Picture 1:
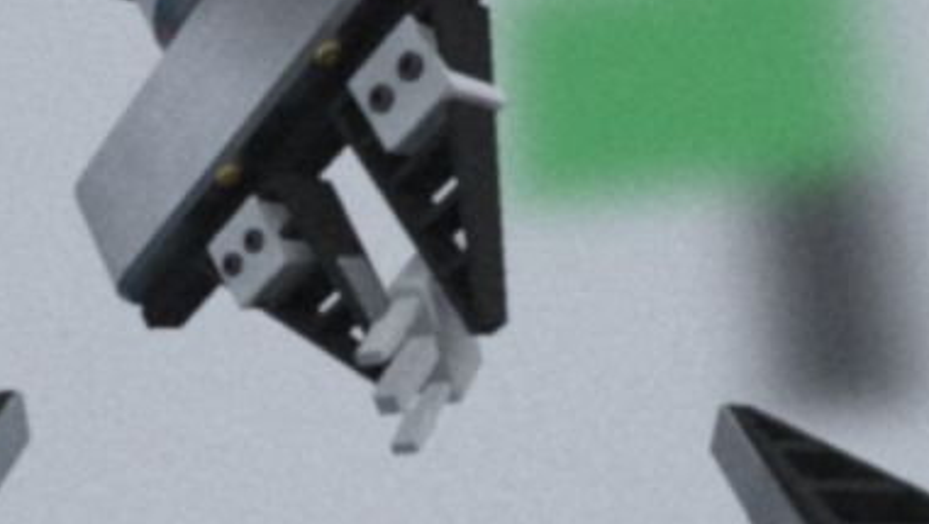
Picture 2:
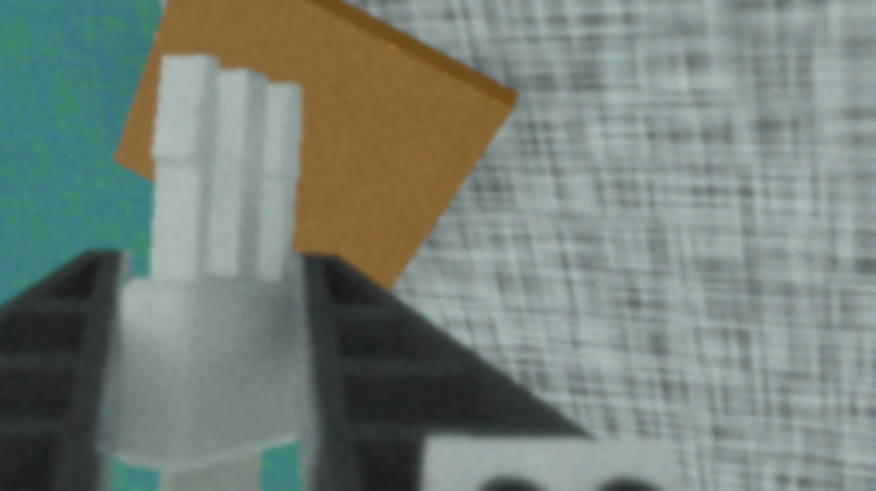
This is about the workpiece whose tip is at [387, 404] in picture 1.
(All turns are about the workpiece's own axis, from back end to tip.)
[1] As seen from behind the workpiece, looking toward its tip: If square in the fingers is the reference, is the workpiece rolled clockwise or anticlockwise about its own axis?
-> Anticlockwise

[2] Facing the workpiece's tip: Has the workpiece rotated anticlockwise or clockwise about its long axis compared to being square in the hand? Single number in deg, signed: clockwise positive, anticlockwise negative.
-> 28.9
